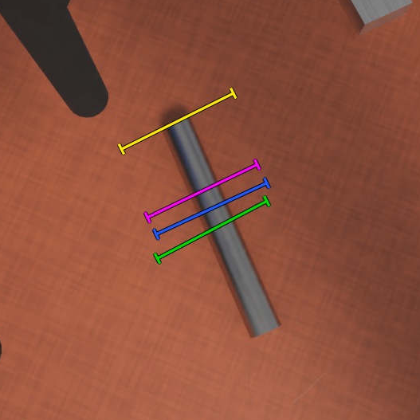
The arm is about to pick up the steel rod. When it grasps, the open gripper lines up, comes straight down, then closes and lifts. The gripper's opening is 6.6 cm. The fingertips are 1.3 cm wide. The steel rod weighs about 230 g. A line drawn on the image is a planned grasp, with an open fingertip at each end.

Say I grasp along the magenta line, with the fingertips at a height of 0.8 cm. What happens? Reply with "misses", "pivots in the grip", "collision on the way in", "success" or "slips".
success
